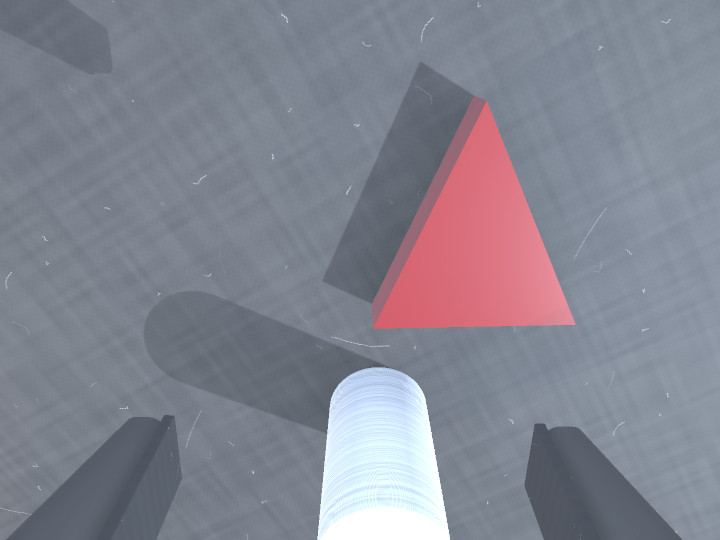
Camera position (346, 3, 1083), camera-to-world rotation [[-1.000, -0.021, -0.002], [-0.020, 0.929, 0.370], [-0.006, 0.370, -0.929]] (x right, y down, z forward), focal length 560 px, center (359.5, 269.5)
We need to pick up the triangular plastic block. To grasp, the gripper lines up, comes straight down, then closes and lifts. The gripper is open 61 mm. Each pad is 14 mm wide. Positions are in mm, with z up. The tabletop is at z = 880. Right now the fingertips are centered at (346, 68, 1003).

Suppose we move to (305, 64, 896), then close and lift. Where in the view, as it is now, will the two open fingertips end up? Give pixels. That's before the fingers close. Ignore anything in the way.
(388, 235) and (562, 239)

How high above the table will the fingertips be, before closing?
16 mm

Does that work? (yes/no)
yes
